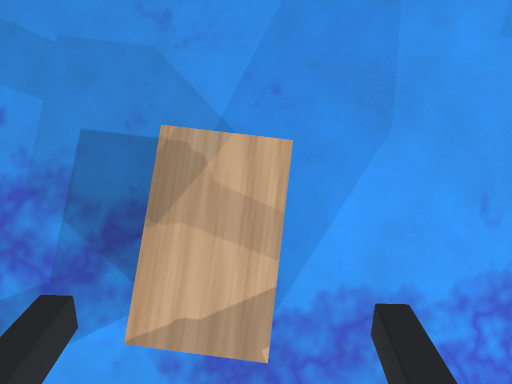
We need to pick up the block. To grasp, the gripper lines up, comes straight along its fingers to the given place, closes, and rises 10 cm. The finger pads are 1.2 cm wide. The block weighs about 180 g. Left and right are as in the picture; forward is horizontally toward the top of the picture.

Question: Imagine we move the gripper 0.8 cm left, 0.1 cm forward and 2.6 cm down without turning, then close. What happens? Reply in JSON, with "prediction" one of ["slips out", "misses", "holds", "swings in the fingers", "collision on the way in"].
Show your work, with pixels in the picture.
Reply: Open fingertips: (84, 301) and (329, 307)
Their height above the table: 7.3 cm
Way in: clear.
The fingers overlap it by 0.7 cm from their tips.
Width at the pads: 4.9 cm
Once gripped, the pads press on it about 5° from head-on.
Weight: about 180 g
Center of mass: (221, 243)
The pads can hold that.
Answer: {"prediction": "holds"}

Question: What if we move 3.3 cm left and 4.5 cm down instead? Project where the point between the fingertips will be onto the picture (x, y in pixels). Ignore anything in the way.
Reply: (150, 302)

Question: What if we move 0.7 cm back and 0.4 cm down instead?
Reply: (224, 338)
